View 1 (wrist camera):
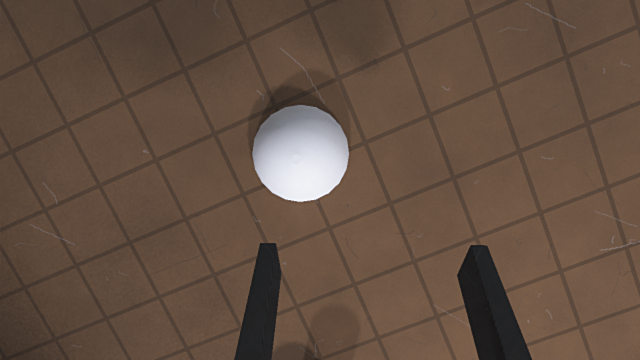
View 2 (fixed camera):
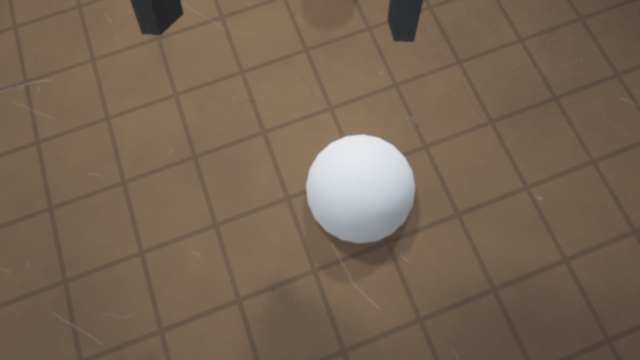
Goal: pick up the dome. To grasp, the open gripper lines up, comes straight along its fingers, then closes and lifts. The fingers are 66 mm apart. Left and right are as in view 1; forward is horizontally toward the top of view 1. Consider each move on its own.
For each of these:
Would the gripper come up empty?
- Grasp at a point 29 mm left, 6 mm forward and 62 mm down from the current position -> Yes.
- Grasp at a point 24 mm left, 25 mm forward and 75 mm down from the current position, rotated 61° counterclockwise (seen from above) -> Yes.
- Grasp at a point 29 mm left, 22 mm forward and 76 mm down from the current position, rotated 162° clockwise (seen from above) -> No.
